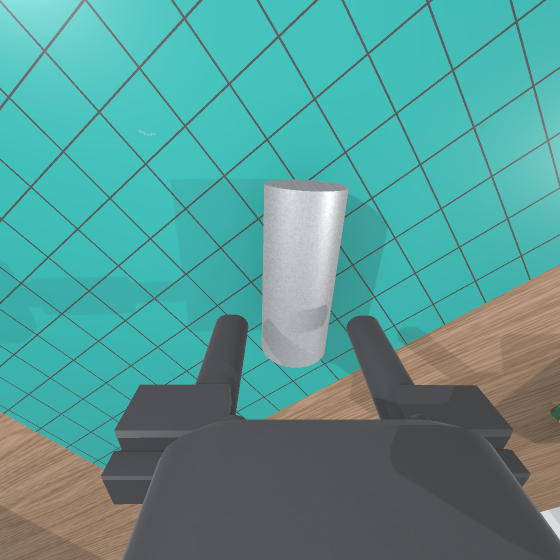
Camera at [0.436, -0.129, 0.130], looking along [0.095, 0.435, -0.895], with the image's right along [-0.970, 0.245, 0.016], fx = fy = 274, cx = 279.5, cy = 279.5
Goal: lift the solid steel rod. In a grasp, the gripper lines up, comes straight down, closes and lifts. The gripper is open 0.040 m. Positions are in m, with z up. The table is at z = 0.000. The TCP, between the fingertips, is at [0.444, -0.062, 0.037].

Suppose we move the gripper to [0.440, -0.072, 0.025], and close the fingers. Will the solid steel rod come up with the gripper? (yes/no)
no
